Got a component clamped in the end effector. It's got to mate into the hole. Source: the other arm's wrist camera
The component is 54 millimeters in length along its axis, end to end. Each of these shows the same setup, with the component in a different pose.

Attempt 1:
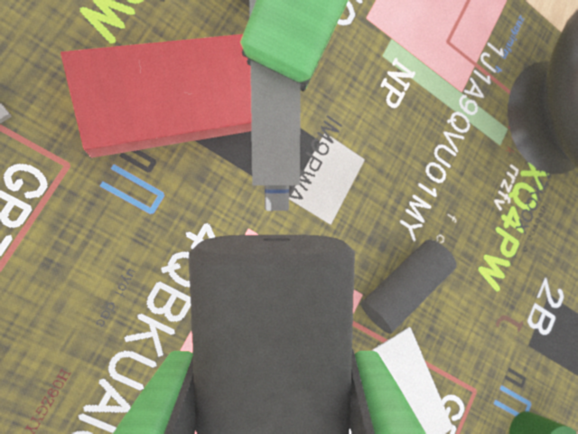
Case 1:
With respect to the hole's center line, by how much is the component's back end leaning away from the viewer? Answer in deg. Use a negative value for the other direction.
0.0

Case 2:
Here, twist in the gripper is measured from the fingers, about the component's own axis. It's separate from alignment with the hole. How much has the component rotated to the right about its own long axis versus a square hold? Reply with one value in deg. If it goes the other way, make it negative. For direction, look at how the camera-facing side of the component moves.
0.0

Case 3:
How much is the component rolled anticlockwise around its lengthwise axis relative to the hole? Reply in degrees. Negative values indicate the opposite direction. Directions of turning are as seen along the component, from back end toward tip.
0.0

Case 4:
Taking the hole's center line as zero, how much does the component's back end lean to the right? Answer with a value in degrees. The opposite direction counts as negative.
0.0

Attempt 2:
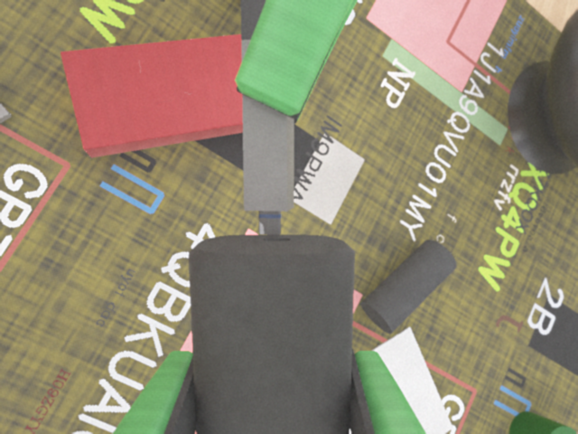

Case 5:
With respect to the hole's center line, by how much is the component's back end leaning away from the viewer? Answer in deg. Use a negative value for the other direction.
3.1

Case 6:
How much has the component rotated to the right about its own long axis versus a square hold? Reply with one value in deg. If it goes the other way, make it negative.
-11.1

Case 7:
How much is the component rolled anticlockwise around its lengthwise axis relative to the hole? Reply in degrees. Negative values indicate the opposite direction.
-11.1

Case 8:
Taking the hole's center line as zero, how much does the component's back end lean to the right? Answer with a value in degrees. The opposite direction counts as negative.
0.0

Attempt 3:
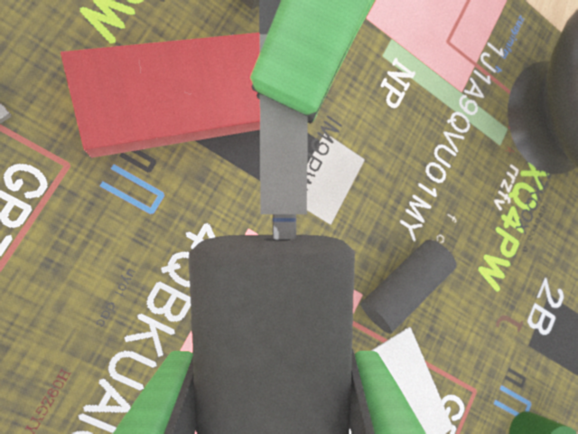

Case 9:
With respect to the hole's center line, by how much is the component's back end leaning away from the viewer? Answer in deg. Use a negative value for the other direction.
4.2

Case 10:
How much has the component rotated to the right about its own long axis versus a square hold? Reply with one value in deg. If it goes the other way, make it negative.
0.0

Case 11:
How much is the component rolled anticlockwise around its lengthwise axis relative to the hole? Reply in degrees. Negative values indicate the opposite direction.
-1.4

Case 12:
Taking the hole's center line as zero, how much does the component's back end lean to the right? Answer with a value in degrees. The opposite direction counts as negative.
0.2

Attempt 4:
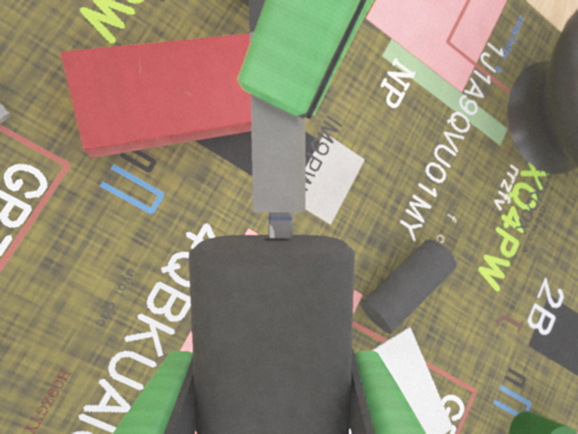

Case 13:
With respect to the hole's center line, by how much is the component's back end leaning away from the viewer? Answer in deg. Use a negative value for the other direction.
4.6

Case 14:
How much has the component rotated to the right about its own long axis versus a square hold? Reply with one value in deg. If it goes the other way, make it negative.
-3.9

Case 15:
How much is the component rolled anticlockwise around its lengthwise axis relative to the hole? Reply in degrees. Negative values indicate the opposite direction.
-12.2

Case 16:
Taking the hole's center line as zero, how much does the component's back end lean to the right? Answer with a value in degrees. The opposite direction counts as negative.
-0.5

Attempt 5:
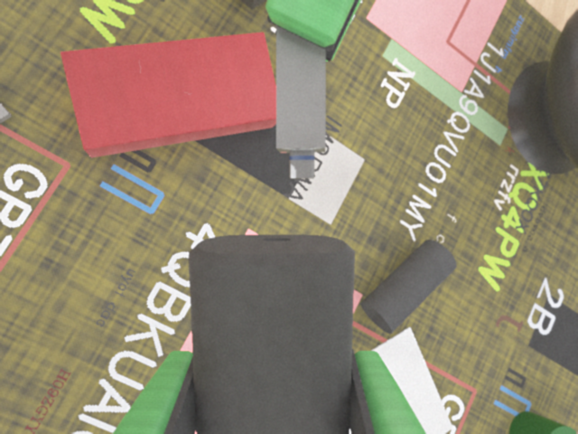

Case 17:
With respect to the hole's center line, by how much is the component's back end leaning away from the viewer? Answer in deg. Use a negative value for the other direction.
8.2

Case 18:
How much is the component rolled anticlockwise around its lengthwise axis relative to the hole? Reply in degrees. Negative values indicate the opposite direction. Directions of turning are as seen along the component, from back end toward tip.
-4.9

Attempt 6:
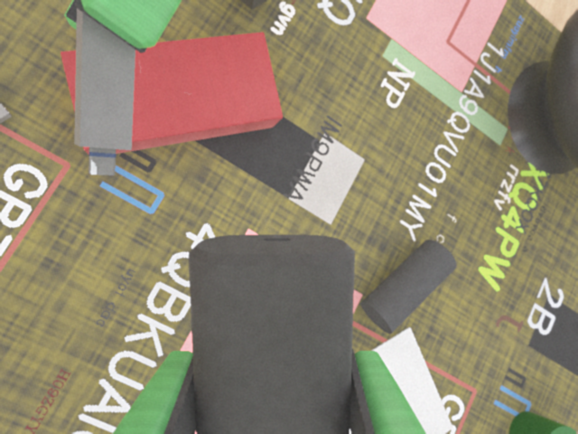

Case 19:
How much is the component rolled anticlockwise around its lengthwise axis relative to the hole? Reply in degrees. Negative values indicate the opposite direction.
33.6

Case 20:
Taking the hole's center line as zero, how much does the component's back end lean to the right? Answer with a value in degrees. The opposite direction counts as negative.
6.0

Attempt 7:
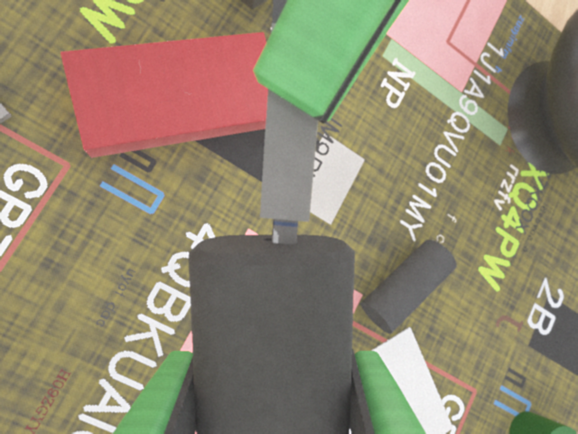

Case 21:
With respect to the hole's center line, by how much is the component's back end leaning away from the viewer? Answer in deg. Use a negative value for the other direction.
-1.0

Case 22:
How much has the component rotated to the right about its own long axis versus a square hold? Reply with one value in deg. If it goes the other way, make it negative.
4.8

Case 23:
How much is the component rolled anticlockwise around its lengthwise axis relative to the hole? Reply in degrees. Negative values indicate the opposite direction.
-4.4

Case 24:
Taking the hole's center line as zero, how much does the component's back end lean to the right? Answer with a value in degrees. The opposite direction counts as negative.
4.2
